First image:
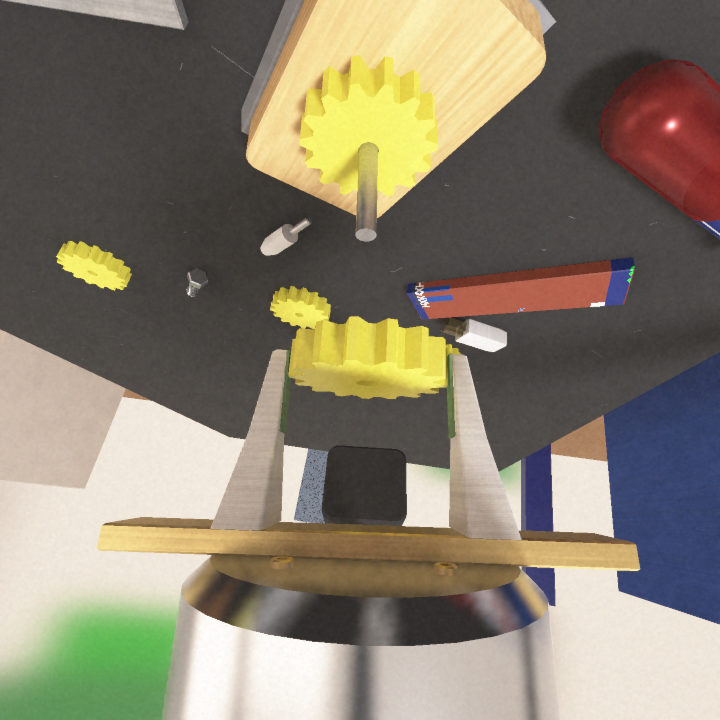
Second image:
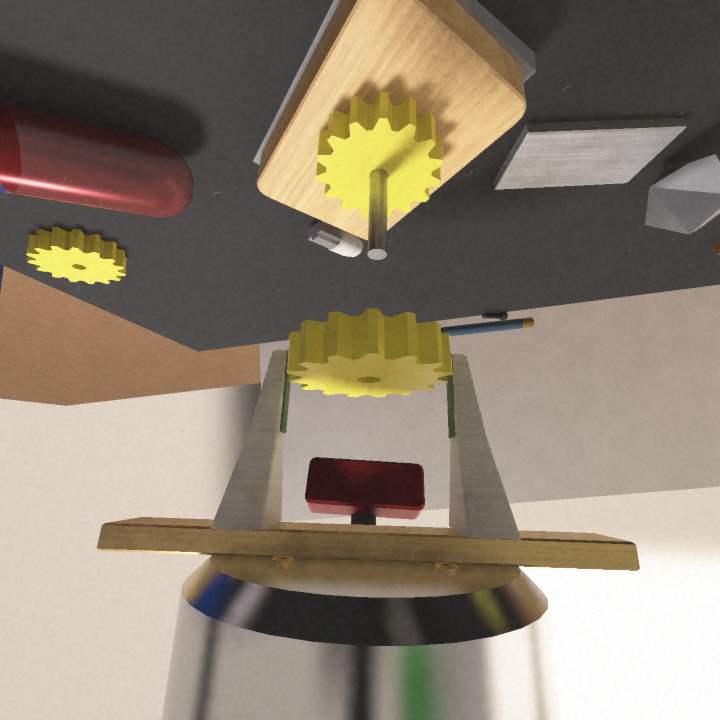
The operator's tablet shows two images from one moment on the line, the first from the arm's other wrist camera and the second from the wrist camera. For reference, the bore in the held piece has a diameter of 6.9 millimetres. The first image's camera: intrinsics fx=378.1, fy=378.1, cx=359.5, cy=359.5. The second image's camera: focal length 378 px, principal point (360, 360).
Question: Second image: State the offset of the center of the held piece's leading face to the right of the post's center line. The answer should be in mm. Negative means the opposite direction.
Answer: -2
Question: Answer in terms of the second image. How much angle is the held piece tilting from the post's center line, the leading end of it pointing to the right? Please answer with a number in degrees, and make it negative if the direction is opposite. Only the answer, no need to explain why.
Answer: -1.6
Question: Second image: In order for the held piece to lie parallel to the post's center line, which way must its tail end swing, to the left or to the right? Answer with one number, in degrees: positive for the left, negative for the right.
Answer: +1.6
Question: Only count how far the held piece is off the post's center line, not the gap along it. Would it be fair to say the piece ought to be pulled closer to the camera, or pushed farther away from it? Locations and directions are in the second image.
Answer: pushed
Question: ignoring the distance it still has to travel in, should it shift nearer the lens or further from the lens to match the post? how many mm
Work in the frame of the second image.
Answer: further from the lens, 7 mm
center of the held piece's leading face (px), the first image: (369, 347)
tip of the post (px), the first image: (366, 235)
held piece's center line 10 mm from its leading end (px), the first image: (367, 380)
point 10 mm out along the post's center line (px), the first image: (365, 263)
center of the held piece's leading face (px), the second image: (368, 343)
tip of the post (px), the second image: (377, 254)
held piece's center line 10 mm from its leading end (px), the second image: (369, 376)
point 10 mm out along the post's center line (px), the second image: (376, 281)
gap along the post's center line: 34 mm
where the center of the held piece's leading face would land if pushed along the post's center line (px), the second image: (371, 242)
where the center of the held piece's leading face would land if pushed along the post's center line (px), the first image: (372, 248)
